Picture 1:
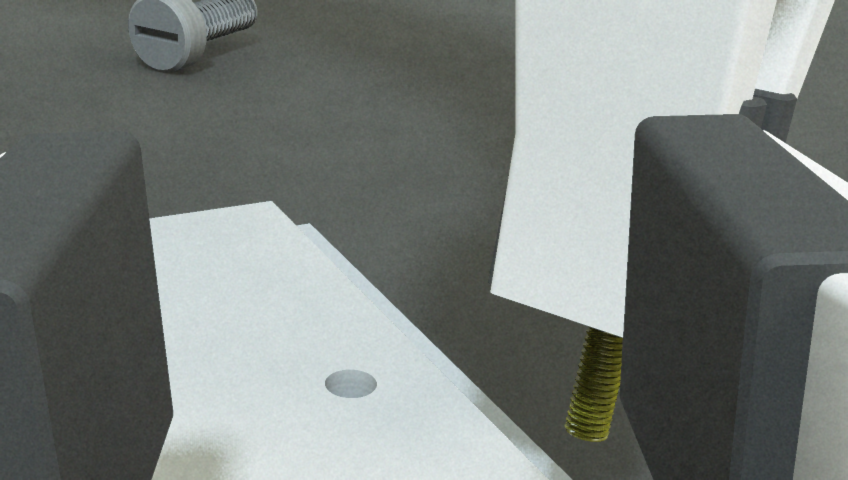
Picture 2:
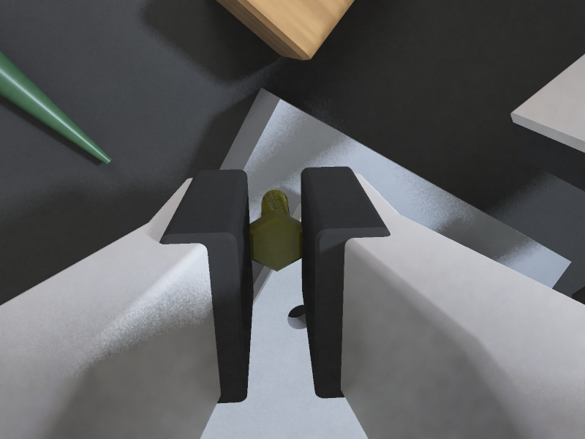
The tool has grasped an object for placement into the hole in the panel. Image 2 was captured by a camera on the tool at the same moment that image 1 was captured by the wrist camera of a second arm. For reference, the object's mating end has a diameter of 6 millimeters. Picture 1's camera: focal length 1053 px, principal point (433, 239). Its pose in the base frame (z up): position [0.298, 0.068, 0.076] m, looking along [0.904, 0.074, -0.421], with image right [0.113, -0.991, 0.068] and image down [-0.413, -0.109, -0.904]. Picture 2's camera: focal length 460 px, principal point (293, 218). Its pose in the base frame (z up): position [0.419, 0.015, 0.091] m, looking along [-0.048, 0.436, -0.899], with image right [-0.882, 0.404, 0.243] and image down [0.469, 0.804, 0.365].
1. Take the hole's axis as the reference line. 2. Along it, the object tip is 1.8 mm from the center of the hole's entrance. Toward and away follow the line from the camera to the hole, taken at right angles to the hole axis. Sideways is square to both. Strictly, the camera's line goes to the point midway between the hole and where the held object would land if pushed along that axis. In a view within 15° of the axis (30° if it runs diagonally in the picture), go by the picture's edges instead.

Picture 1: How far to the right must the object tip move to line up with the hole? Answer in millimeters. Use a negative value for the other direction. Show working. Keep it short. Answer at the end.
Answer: Tip at (585, 432), hole at (350, 383)
Gap along the axis ≈ 1.8 mm
Pushed straight in, it lands at (584, 443)
Its miss has a component of 237.7 px to the right
Scale that way ≈ 7.27 px/mm
Offset = 237.7 / 7.27 = 32.7 mm
So: -32.7
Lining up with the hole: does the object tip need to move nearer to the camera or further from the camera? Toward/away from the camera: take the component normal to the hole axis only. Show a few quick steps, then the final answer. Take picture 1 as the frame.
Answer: Picture 1: tip at (585, 432), hole at (350, 383)
Picture 2: tip at (274, 201), hole at (301, 317)
Let g be the gap along the axis, d the offset away from picture 1's camera, and s the offset to the right in picture 1
s ≈ 32.7 mm
In picture 1 it looks -5.5 mm out along the axis: 0.84 g + 0.54 d - 0.07 s = -5.5
In picture 2 it looks 5.6 mm across the axis (right is positive): -1.0 d - 0.09 s = 5.6
Solving: g = 1.7 mm, d = -8.5 mm
So: further
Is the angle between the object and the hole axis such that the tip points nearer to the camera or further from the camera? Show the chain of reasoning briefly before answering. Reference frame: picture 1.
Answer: Tip at (585, 432)
10 mm back along its center line: (602, 363)
If it were straight, that would be at (595, 368)
The difference has a component of 7.1 px further from the camera
At about 4.09 px/mm, that's 7.1 / 4.09 = 1.7 mm
Its back end leans asin(1.7 / 10) = 10° that way, so its tip points nearer to the camera
So: nearer
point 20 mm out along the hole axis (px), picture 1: (356, 257)
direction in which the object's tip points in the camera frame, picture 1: [-0.17, 0.95, 0.26]
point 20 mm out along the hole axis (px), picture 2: (324, 367)
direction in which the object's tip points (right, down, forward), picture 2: [-0.05, -0.37, 0.93]
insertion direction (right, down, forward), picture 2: [-0.24, -0.37, 0.90]
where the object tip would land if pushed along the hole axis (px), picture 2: (273, 198)
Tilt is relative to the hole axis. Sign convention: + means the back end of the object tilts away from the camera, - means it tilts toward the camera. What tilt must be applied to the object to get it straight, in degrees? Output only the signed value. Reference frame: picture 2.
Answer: +5
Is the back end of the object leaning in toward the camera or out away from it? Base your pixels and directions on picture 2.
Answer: toward
